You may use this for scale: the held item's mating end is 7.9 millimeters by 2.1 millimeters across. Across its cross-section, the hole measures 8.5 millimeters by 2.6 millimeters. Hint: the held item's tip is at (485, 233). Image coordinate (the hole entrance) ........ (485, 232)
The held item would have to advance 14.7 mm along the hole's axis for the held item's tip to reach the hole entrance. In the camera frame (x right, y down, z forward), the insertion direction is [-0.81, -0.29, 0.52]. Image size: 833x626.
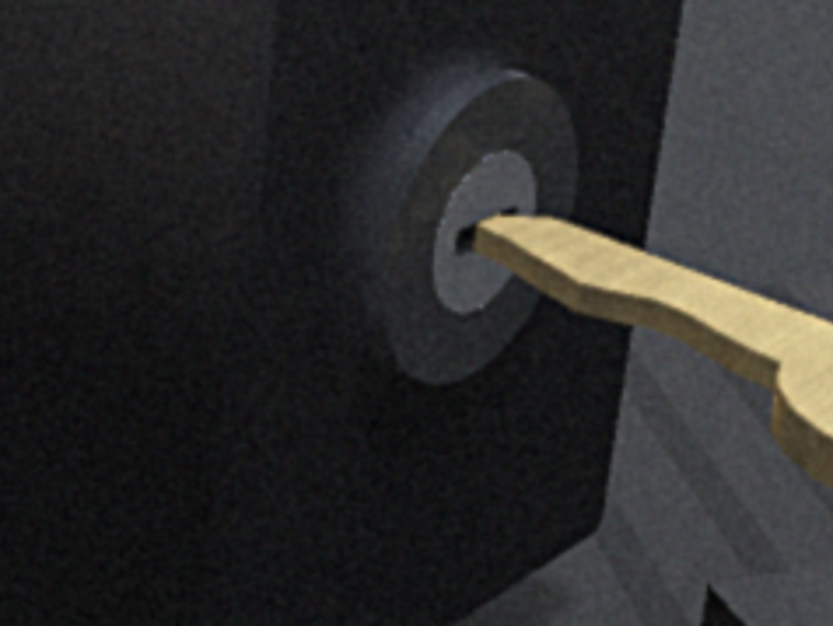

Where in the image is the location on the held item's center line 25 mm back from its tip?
(807, 359)
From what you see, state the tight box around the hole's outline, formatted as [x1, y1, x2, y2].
[452, 205, 517, 259]
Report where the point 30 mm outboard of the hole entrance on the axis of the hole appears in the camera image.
(807, 358)
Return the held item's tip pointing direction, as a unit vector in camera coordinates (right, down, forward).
[-0.81, -0.29, 0.51]
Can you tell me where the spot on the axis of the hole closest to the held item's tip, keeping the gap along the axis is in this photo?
(635, 290)
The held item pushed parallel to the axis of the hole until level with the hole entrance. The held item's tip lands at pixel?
(322, 170)
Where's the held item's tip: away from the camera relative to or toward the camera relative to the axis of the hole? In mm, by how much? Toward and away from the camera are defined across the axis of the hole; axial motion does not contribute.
toward, 25 mm
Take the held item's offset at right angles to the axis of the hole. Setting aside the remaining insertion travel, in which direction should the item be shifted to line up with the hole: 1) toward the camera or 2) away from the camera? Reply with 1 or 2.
2
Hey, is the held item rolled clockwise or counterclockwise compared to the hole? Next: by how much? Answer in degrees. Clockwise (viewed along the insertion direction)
0 degrees
